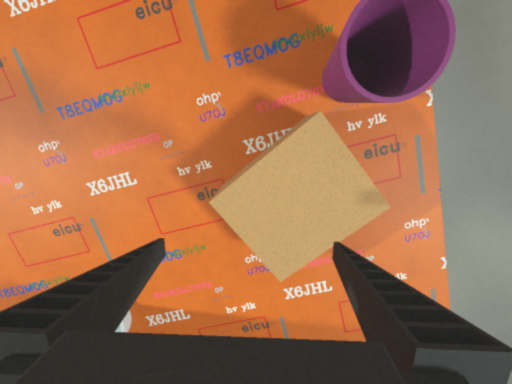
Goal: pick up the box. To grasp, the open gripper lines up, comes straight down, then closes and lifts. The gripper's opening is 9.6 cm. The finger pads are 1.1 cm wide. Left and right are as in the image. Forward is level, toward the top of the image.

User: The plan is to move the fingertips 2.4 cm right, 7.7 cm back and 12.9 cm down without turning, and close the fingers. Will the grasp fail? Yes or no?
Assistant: Yes

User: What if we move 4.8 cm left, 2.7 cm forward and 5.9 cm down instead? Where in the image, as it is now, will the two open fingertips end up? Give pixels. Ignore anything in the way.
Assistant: (133, 180) and (253, 181)

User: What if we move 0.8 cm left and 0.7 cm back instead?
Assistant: (152, 256) and (317, 260)
